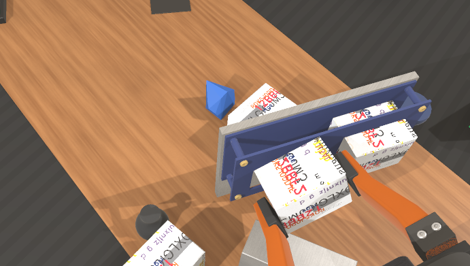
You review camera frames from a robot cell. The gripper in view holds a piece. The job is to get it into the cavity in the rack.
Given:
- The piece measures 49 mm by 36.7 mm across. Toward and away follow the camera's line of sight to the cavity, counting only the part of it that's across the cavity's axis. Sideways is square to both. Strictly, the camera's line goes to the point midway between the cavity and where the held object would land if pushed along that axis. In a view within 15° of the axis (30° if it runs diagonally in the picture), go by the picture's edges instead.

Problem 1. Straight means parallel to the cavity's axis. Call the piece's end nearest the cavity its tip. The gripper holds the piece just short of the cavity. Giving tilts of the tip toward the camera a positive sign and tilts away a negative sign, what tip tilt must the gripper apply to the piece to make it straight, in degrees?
+12°

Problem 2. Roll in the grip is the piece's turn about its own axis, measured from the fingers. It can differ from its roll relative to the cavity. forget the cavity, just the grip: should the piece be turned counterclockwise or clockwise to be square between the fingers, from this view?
counterclockwise

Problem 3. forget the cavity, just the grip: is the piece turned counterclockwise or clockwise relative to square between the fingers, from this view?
clockwise

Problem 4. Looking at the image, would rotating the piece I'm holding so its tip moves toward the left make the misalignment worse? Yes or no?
Yes

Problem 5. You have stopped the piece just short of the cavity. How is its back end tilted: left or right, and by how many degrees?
Right, 4°

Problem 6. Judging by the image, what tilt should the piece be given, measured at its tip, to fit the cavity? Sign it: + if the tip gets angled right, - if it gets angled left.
4°

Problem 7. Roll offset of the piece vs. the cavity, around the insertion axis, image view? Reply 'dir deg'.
ccw 18

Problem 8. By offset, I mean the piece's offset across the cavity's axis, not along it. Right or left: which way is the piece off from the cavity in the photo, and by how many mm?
Right, 5 mm

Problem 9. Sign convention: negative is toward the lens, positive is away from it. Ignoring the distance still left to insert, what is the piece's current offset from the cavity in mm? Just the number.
-7

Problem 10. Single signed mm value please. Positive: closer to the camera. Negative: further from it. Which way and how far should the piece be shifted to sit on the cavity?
-7

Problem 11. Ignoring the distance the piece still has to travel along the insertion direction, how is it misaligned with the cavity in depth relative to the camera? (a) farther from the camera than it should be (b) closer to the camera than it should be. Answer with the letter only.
b
